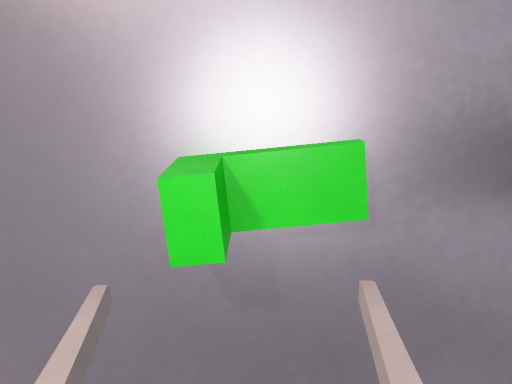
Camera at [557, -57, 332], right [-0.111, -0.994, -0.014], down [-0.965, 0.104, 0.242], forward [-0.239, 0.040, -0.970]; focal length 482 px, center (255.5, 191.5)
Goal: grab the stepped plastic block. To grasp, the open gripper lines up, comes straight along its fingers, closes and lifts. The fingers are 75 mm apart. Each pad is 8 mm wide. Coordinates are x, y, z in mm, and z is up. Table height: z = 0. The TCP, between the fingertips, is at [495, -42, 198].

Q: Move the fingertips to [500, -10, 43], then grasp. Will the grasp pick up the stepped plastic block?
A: Yes

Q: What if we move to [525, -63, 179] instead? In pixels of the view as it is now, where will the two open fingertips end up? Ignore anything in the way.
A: [175, 174] and [408, 169]

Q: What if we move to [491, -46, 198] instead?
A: [126, 301] and [373, 297]

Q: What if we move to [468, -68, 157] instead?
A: [219, 303] and [409, 300]

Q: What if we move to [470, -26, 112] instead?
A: [142, 263] and [295, 261]

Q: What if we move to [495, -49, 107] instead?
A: [182, 207] and [336, 204]
